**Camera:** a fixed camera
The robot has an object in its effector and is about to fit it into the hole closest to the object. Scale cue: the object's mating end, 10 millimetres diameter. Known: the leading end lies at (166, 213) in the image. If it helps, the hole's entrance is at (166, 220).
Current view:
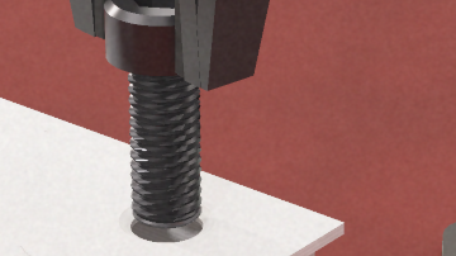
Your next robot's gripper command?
It's lined up and straight, so push it straight in.
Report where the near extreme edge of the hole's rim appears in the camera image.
(167, 237)
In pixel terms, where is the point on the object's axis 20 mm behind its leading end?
(164, 81)
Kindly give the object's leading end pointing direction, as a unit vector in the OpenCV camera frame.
[0.01, 0.89, 0.46]
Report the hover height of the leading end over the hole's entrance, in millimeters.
1.0
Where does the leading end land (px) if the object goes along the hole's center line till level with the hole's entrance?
(166, 219)
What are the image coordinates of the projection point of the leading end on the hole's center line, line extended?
(166, 213)
